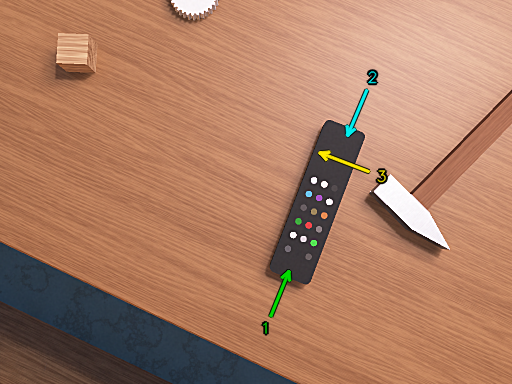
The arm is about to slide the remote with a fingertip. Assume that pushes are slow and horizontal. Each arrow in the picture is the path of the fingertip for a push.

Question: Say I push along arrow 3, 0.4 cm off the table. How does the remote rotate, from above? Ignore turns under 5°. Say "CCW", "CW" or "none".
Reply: CCW
